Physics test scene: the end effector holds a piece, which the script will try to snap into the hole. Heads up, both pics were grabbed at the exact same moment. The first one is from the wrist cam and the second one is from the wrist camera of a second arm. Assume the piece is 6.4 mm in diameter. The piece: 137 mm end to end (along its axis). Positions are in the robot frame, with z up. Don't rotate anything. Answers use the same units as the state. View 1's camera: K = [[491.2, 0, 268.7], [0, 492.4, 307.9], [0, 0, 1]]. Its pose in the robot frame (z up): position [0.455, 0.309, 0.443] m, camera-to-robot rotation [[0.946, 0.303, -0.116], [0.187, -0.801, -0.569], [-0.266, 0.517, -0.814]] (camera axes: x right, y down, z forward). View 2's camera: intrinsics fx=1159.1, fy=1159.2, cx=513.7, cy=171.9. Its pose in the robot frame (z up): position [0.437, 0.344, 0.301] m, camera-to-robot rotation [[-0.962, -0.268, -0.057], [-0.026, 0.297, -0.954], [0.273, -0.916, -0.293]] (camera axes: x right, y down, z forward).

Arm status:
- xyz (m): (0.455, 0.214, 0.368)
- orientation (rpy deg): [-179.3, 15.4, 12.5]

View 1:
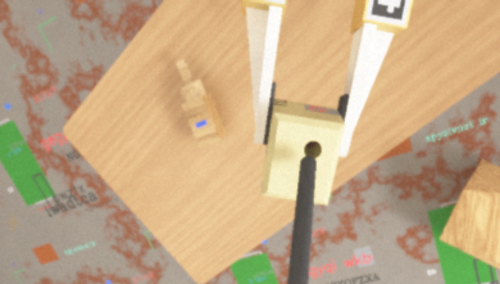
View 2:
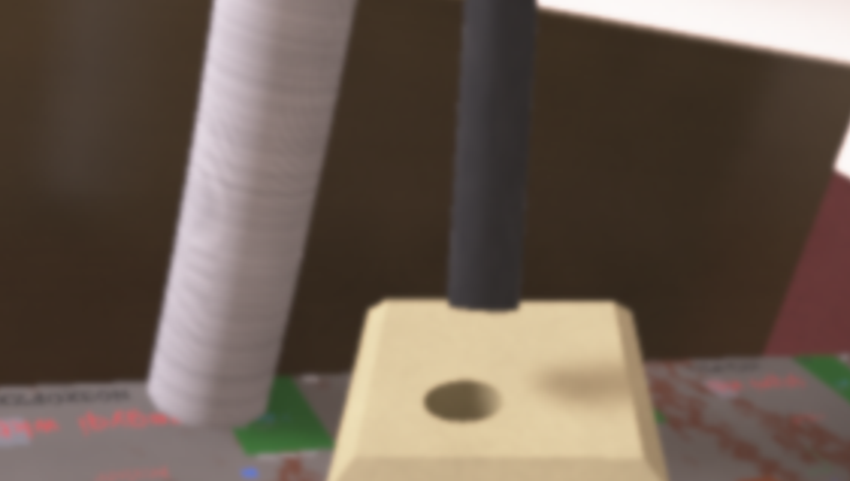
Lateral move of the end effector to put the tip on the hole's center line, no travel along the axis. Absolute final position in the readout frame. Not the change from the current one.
(0.456, 0.217, 0.367)
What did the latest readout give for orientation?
[-179.3, 15.4, 12.5]
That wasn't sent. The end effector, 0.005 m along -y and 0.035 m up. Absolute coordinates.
(0.455, 0.209, 0.403)
